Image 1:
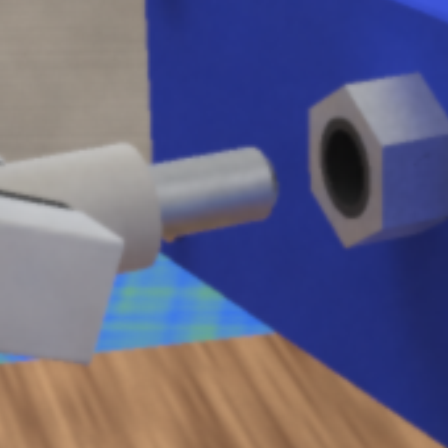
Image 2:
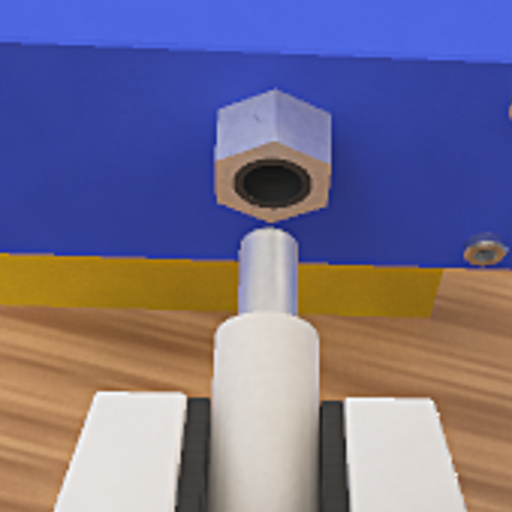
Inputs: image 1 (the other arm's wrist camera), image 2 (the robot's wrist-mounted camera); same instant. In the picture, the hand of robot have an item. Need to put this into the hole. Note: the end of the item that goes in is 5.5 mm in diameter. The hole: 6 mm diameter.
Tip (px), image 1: [266, 181]
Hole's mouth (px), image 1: [345, 168]
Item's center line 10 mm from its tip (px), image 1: [146, 204]
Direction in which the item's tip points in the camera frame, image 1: [0.89, -0.23, 0.40]
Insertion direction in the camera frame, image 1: [0.89, -0.23, 0.40]
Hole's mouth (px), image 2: [272, 184]
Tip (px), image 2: [269, 239]
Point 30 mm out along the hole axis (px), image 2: [265, 464]
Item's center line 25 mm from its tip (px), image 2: [263, 483]
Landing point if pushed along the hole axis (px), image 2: [270, 183]
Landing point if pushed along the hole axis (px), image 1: [344, 167]
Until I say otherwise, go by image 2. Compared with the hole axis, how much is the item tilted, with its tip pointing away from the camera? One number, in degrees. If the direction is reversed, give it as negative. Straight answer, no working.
0.0
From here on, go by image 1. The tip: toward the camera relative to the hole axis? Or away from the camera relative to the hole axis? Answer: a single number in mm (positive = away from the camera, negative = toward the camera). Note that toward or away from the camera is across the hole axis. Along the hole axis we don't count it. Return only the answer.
0
